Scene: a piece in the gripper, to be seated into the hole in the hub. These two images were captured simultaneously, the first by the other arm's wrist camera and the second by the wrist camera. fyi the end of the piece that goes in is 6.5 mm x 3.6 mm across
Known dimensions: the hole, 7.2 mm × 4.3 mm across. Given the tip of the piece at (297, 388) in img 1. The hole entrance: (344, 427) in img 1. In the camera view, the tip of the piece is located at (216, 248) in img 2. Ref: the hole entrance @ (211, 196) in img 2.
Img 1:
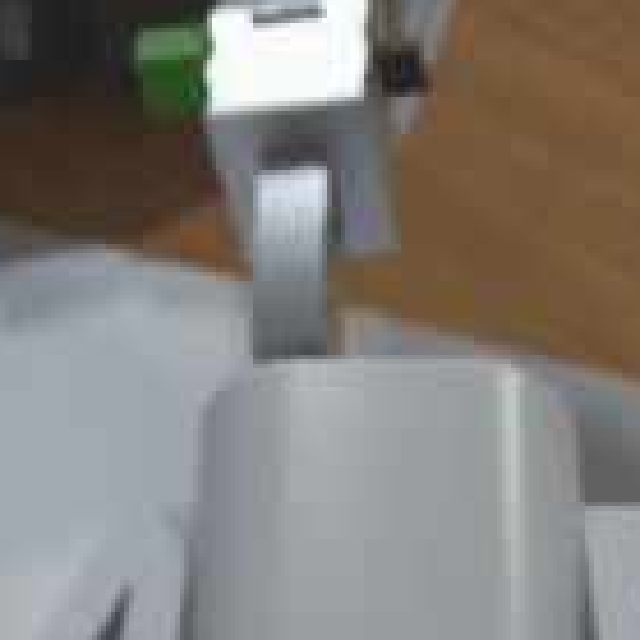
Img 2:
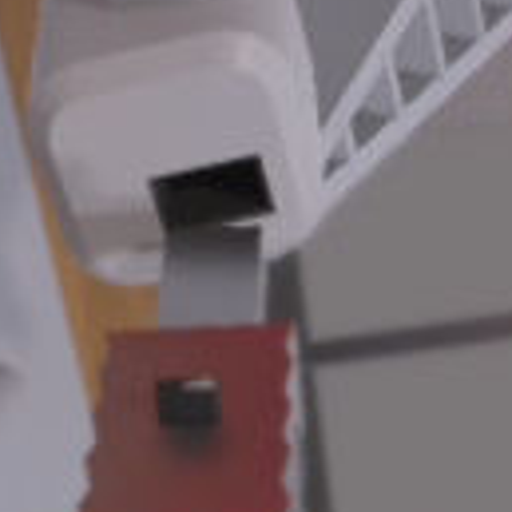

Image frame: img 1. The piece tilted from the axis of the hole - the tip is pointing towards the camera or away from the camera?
Towards
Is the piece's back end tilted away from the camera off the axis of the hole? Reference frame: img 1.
Yes
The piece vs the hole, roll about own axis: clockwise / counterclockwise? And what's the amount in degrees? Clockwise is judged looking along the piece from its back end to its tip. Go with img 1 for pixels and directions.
Clockwise, 9°
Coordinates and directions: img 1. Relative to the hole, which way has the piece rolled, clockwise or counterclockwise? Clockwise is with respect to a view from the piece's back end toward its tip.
Clockwise
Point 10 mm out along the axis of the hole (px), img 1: (346, 273)
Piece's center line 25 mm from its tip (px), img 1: (307, 58)
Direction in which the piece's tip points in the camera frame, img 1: [0.00, 0.76, -0.65]
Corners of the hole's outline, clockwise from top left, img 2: (152, 182), (255, 158), (270, 210), (169, 233)
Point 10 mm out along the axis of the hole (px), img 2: (212, 279)
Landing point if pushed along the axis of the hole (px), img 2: (216, 226)
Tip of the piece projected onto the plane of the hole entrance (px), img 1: (295, 431)
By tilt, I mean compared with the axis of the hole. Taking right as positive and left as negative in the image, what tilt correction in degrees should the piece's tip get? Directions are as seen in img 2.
-3°
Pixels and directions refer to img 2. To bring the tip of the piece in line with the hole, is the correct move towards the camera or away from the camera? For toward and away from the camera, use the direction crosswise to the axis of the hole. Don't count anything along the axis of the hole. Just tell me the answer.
Towards
